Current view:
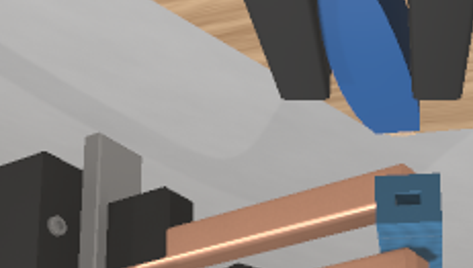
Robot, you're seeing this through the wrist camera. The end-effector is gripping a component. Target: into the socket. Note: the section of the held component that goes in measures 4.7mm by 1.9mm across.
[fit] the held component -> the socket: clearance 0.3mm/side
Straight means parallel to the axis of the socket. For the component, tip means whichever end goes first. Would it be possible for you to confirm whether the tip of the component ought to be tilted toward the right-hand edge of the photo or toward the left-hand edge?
It ought to be tilted toward the left-hand edge.
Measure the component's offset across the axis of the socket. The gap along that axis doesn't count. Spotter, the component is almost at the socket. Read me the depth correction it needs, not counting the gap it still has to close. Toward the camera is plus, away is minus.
+2.0 mm
